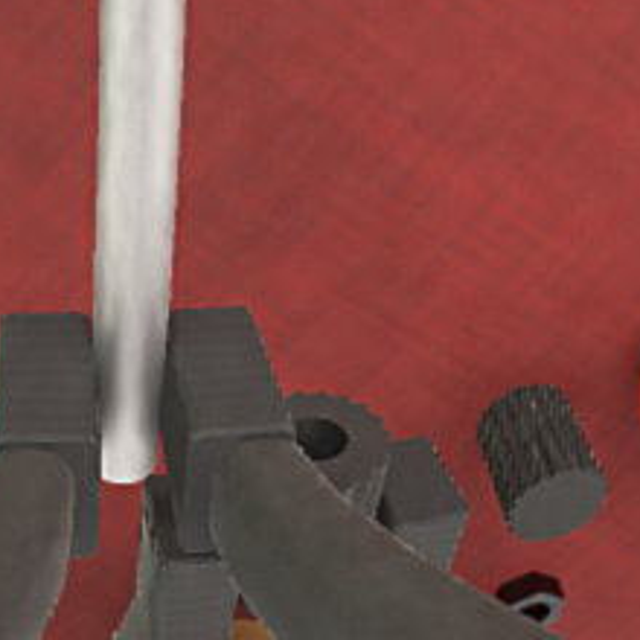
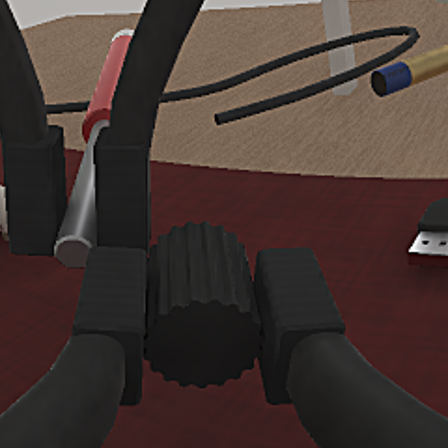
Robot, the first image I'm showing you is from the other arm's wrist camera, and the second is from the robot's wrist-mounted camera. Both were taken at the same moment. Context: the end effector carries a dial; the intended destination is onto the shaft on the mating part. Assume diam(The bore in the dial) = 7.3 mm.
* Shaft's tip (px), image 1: (122, 463)
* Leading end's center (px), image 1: (314, 438)
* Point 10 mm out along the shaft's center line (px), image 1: (118, 524)
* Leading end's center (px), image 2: (196, 263)
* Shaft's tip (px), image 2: (73, 253)
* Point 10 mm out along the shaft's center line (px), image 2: (65, 285)
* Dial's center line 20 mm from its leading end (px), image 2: (202, 332)
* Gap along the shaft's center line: 0.01 cm
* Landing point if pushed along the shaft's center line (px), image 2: (196, 262)
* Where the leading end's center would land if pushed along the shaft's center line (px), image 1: (315, 438)
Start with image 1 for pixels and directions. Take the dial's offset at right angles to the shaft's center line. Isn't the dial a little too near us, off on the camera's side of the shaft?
No
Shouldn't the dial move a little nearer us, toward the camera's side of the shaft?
Yes
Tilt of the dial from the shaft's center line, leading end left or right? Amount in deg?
Left, 0.1°
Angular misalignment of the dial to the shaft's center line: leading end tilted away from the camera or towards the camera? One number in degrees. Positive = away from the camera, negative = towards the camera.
0.2
